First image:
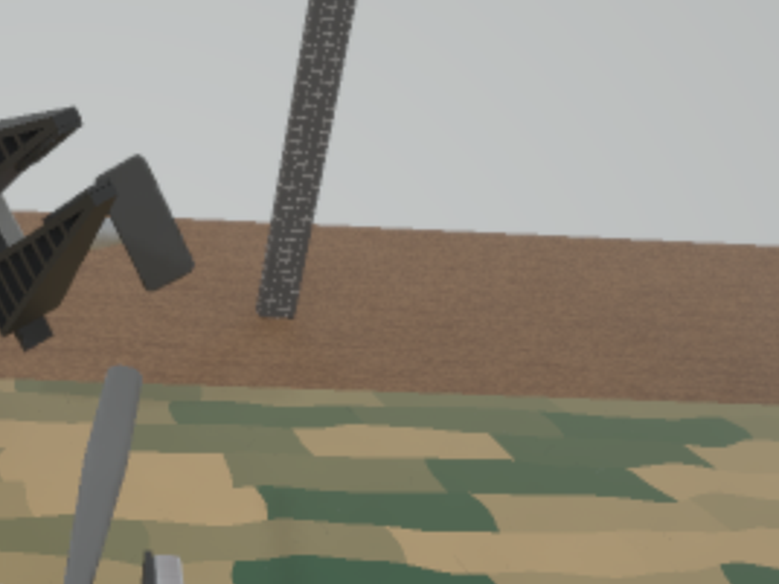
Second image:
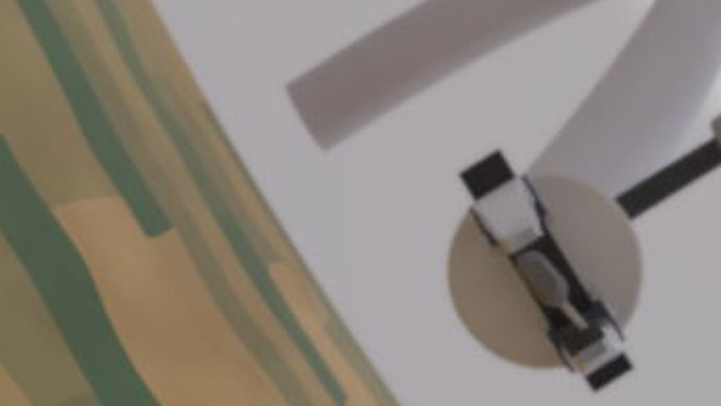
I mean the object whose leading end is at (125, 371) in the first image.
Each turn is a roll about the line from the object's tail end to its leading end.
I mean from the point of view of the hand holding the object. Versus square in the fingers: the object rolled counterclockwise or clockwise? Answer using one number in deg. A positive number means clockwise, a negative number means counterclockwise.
9
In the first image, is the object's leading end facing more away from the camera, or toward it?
Away
